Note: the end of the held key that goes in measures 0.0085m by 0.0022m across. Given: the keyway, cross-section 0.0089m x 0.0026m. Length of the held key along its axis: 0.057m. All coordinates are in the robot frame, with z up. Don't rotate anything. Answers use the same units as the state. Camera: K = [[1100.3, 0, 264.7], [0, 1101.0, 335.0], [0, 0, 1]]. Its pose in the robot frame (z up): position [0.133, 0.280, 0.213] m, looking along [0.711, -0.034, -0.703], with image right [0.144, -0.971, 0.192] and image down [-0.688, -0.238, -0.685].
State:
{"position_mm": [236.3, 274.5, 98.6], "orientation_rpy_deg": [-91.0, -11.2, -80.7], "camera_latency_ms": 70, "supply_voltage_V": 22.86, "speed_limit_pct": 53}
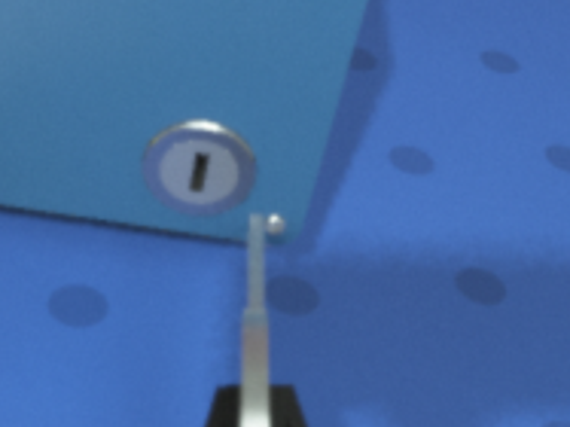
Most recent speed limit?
53%
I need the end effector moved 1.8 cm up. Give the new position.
[236.3, 274.5, 116.6]
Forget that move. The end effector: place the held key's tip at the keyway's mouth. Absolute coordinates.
[258.8, 287.0, 88.8]
